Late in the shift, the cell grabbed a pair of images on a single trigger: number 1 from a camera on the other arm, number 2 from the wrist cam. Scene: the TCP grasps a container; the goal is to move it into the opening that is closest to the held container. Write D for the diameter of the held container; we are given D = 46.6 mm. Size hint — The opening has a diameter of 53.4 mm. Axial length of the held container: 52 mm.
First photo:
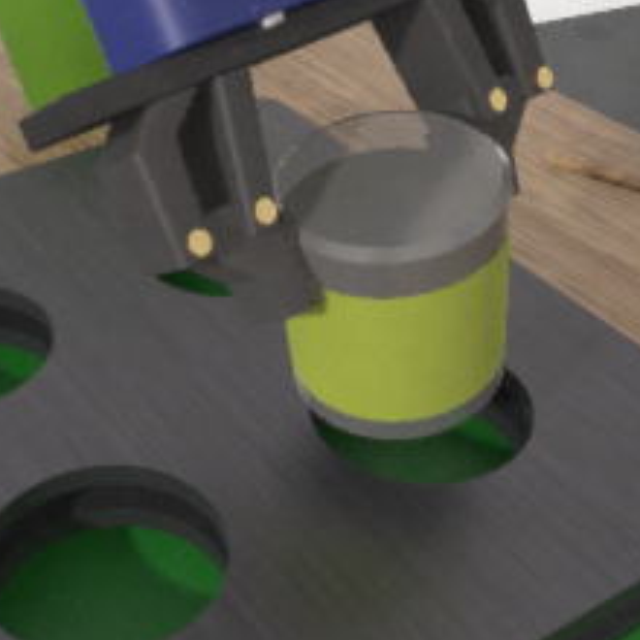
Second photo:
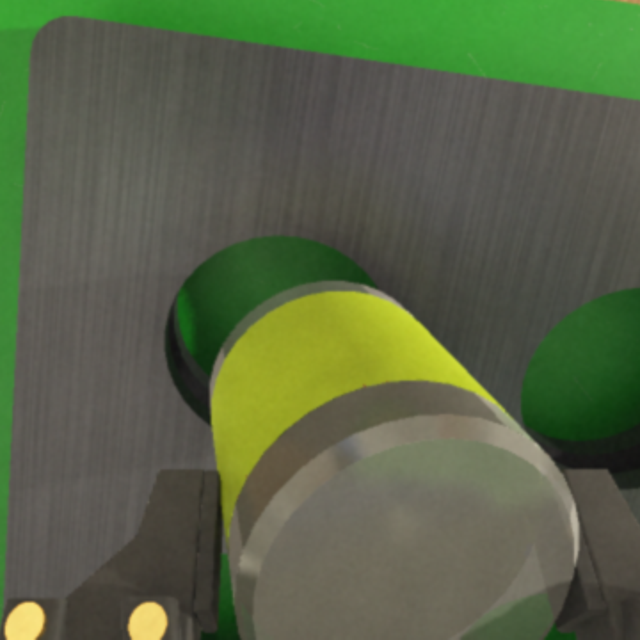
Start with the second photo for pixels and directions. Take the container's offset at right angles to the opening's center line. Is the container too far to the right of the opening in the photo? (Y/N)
Y
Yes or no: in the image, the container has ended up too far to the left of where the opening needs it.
No
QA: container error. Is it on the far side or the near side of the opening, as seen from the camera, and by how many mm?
Far side, 2 mm
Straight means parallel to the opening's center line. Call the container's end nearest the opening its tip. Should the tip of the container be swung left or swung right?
It should be swung right.
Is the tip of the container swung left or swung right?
It's swung left.
